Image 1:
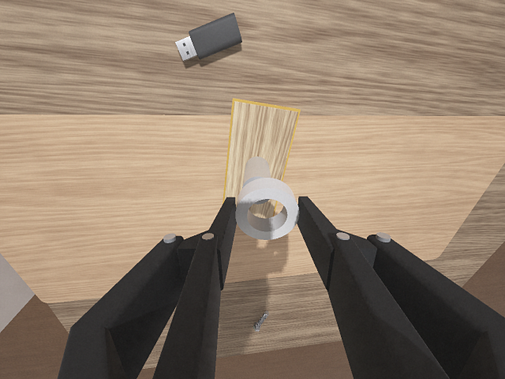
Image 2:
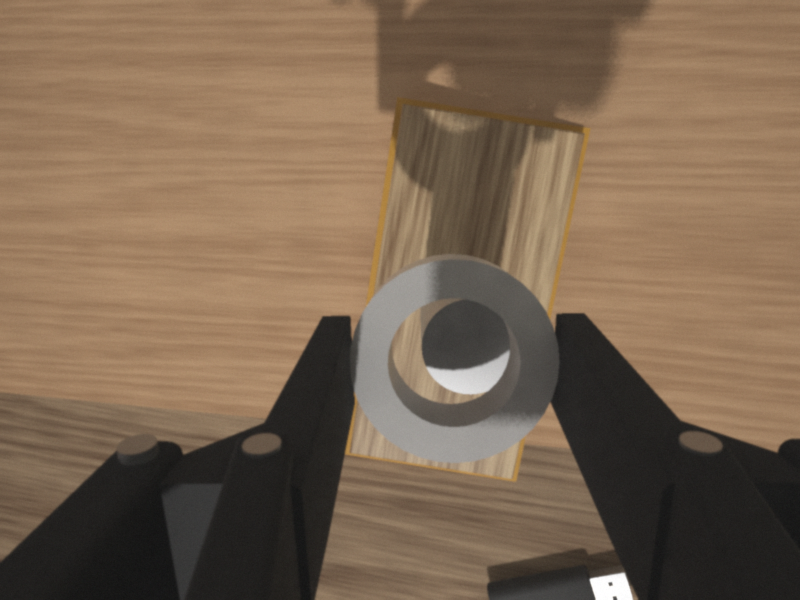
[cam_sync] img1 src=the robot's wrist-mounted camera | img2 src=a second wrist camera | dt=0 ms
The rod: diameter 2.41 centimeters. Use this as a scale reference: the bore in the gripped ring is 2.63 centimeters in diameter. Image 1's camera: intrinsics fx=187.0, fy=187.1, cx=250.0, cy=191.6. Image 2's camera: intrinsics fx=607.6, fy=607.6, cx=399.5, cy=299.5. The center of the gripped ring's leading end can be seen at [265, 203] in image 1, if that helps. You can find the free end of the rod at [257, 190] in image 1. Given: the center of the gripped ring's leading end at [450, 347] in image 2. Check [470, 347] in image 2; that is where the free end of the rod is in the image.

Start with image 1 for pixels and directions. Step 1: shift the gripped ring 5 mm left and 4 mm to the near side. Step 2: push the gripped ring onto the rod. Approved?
No. Tilt the gripped ring's back end 2.4° to the near side, pivoting on its leading end. Then make that move, and slide it straight on.
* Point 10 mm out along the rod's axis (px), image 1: [257, 197]
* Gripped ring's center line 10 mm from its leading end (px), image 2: [452, 357]
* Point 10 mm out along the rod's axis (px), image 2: [474, 358]
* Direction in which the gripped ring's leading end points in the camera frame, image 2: [0.04, -0.15, 0.99]
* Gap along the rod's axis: 13 mm
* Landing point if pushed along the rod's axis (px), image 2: [447, 332]
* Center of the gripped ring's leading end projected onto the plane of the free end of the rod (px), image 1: [264, 195]
